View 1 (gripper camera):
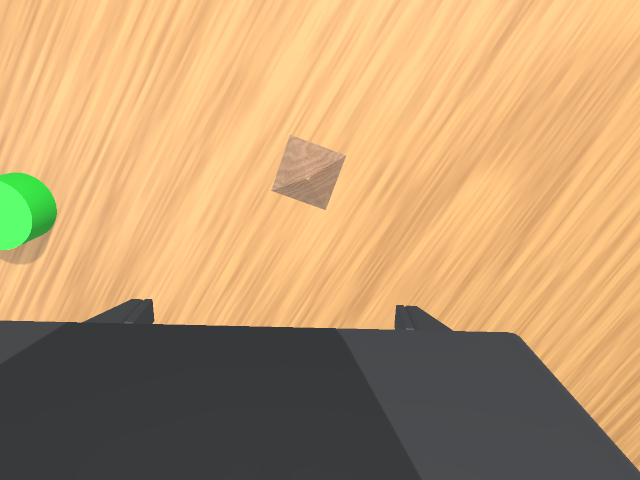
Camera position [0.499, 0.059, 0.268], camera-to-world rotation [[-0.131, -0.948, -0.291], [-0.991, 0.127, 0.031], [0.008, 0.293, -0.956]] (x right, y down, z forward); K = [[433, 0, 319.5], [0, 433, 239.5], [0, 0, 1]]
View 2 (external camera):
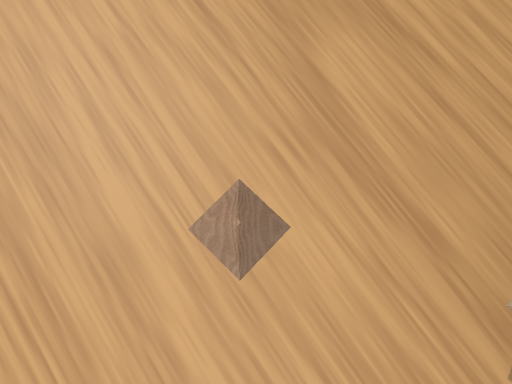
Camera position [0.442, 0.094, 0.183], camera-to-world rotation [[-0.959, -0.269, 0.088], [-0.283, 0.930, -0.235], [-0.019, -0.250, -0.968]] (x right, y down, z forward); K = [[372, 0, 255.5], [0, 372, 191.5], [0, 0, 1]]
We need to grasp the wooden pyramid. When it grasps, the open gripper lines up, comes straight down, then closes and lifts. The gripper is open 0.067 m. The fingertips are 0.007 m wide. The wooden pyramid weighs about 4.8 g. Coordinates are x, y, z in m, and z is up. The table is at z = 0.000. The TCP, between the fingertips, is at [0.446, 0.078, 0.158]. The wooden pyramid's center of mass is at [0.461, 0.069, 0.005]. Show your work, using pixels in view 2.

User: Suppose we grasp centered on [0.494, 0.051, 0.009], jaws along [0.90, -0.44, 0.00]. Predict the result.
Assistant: Open fingertips: [139, 128] and [235, 215]
Their height above the table: 0.009 m
Way in: a finger hits the wooden pyramid at [237, 218].
Answer: A finger hits the wooden pyramid on the way in.
